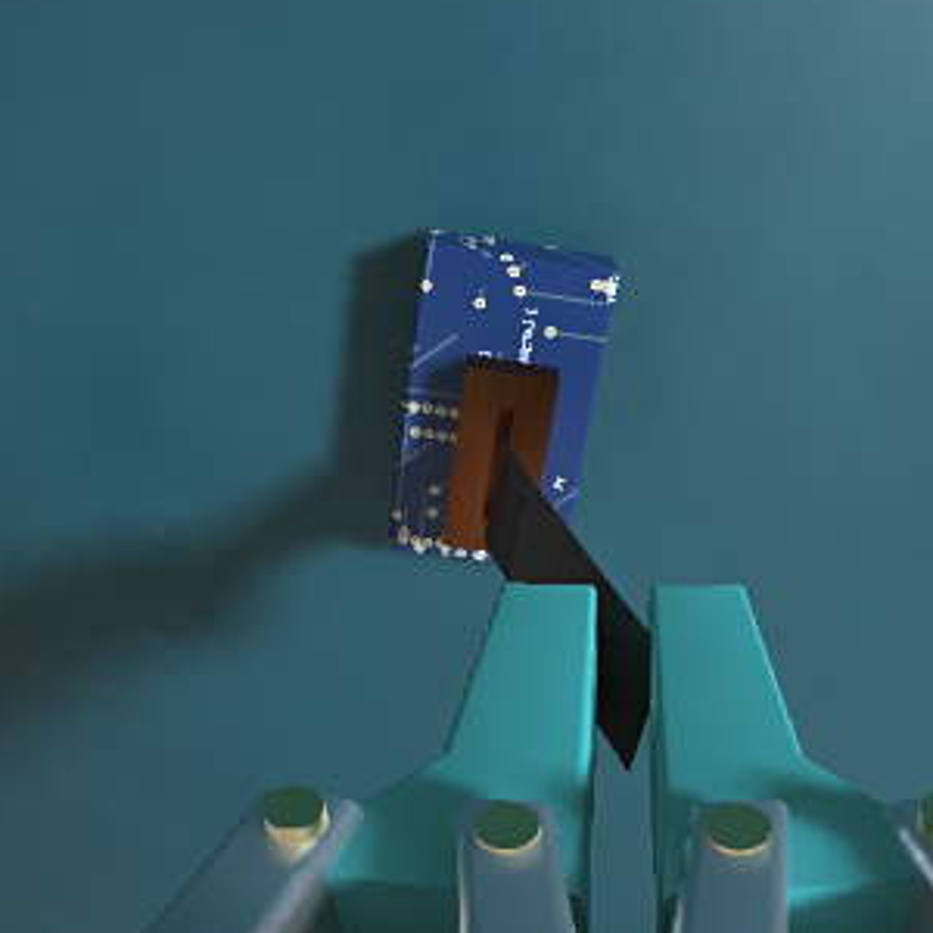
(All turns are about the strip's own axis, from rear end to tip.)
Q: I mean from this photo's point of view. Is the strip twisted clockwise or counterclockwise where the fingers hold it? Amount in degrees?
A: 14° clockwise

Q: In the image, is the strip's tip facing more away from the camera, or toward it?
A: away

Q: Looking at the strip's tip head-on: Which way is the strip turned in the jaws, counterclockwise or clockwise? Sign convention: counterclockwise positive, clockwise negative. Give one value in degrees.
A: 14

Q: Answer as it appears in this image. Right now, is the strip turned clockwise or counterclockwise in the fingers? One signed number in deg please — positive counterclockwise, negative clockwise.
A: -14
